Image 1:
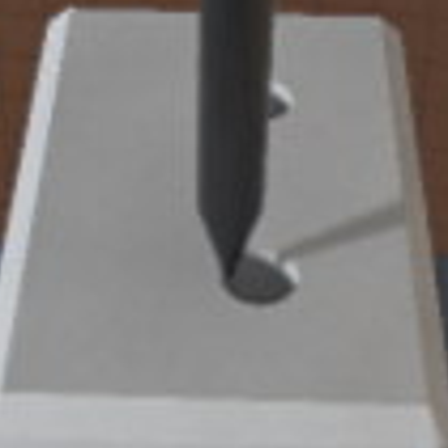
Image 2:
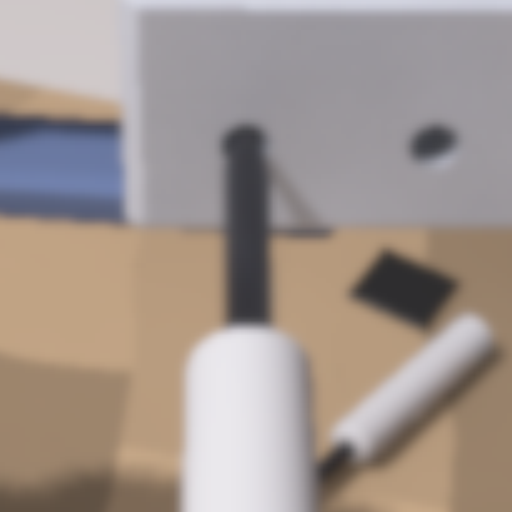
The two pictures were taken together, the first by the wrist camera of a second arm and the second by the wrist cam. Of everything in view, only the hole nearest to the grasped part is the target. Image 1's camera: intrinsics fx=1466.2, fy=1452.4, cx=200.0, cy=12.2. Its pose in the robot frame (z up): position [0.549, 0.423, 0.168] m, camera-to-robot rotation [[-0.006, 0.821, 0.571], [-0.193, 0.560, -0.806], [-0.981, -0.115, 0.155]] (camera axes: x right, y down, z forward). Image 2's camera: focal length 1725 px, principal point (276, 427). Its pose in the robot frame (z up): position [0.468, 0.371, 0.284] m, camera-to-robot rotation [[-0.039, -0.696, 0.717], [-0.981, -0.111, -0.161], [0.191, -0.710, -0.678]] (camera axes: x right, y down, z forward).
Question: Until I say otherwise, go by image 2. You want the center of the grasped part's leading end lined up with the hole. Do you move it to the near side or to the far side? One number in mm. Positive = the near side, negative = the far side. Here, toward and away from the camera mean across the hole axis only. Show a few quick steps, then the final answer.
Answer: Image 2: tip at (246, 129), hole at (245, 146)
Image 1: tip at (227, 274), hole at (259, 277)
Let g be the gap along the axis, d the offset away from image 2's camera, and s the offset to the right in image 2
s ≈ 0.1 mm
In image 2 it looks -1.8 mm out along the axis: 0.58 g + 0.82 d = -1.8
In image 1 it looks -2.3 mm across the axis (right is positive): 1.0 d - 0.09 s = -2.3
Solving: g = 0.1 mm, d = -2.3 mm
=> -2.3
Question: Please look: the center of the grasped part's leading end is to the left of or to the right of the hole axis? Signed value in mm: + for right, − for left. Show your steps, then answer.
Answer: Tip at (246, 129), hole at (245, 146)
Gap along the axis ≈ 0.2 mm
Pushed straight in, it lands at (246, 128)
Its miss has a component of 1.3 px right
Scale that way ≈ 9.16 px/mm
Offset = 1.3 / 9.16 = 0.1 mm
=> 0.1
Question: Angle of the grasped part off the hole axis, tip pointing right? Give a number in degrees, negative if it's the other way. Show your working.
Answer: Tip at (246, 129)
50 mm back along its center line: (250, 453)
If it were straight, that would be at (260, 454)
The difference has a component of 10.1 px left
At about 11.36 px/mm, that's 10.1 / 11.36 = 0.9 mm
Its rear end leans asin(0.9 / 50) = 1° that way, so its tip points right
=> 1
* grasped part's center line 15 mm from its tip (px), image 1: (233, 117)
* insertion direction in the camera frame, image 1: [-0.01, 0.82, 0.57]
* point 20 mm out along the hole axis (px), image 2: (250, 260)
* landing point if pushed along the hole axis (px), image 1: (227, 276)
